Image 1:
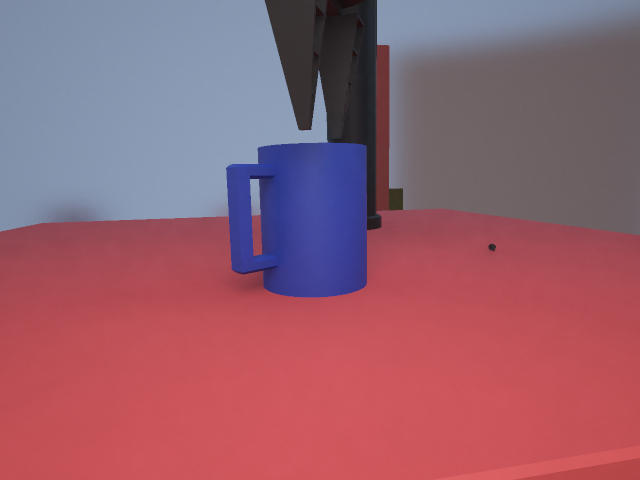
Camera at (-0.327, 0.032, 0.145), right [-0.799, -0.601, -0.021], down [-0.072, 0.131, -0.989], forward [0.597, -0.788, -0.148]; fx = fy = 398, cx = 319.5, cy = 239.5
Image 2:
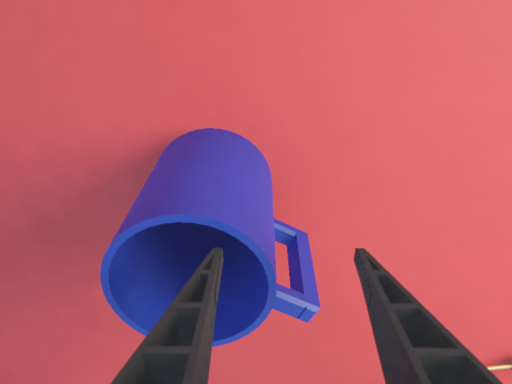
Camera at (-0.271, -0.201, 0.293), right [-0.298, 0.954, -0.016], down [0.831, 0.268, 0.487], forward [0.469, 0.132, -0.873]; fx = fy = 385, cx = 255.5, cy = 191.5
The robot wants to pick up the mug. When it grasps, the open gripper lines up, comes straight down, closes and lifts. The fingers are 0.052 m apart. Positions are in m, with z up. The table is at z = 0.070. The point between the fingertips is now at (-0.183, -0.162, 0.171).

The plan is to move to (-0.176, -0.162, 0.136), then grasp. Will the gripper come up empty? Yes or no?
No

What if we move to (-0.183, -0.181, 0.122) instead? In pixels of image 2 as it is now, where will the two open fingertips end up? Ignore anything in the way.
(194, 183) and (298, 183)

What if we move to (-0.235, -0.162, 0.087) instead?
(263, 78) and (362, 77)

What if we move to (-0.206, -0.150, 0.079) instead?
(267, 129) and (356, 129)

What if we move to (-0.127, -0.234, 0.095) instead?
(96, 216) and (180, 216)

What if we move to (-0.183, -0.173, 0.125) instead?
(209, 189) and (313, 189)

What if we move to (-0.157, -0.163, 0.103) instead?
(220, 214) and (309, 214)

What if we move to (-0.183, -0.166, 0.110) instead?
(225, 179) and (322, 179)
